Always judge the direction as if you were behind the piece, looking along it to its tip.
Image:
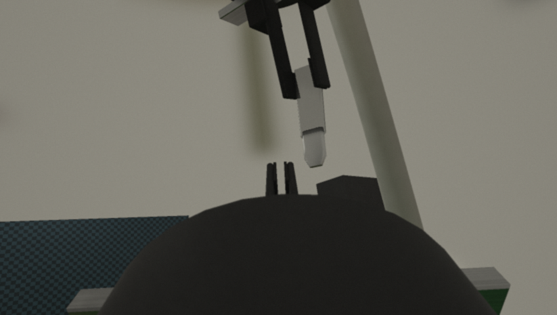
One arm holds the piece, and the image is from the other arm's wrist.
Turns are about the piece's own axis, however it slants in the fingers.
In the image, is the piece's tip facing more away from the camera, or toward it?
Toward
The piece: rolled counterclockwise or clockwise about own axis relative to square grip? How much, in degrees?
8.8° counterclockwise
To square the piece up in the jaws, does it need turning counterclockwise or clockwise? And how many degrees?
8.8° clockwise
